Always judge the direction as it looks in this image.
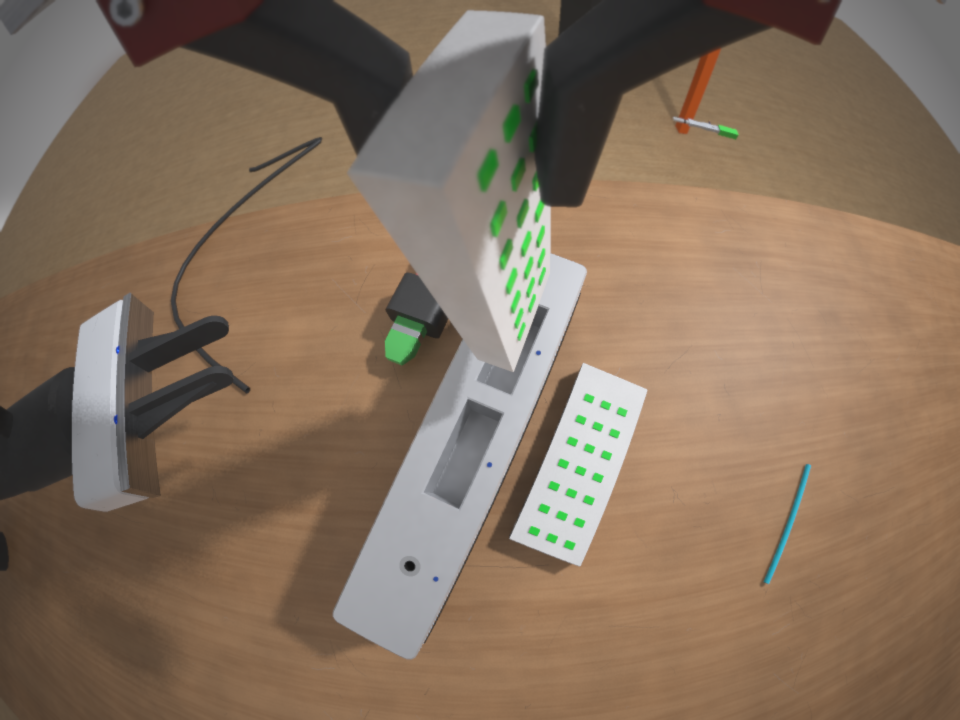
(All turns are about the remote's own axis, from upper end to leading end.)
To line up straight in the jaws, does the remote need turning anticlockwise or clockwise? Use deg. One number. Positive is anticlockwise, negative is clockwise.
+22
